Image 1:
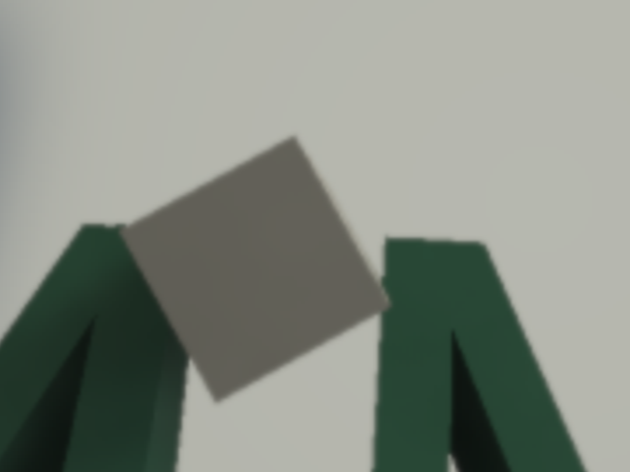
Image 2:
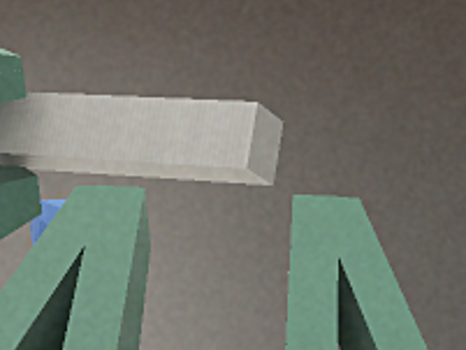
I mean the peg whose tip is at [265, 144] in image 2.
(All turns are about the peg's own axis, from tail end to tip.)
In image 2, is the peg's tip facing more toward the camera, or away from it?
toward

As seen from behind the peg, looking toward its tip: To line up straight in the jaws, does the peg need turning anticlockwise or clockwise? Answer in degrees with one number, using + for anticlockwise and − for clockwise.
-32

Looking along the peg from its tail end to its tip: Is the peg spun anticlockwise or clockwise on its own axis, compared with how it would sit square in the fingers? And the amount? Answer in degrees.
anticlockwise, 32°

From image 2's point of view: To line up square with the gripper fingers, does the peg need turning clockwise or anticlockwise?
anticlockwise

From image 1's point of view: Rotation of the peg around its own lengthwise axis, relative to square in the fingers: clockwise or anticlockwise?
anticlockwise
